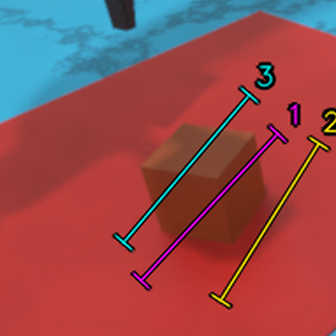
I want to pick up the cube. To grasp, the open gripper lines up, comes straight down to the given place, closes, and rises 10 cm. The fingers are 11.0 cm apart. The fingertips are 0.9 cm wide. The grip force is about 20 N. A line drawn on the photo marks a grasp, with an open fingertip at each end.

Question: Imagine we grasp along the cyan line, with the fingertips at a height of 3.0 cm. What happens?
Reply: It's held firmly, and lifts cleanly.
